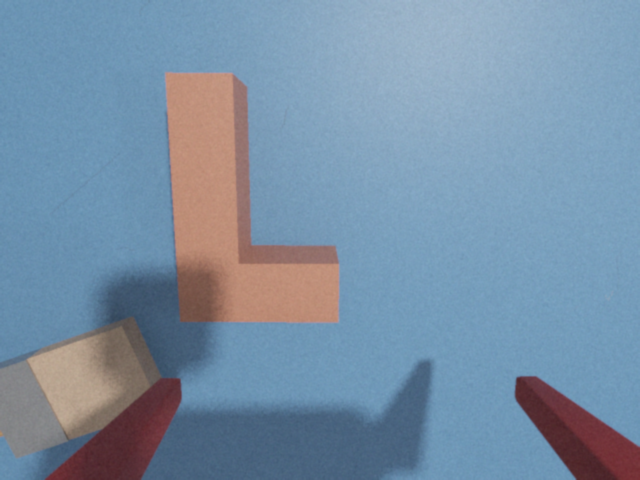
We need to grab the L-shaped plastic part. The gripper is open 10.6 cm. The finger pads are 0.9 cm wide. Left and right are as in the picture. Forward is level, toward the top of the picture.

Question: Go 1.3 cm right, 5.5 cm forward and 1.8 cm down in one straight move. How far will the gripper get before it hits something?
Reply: All the way
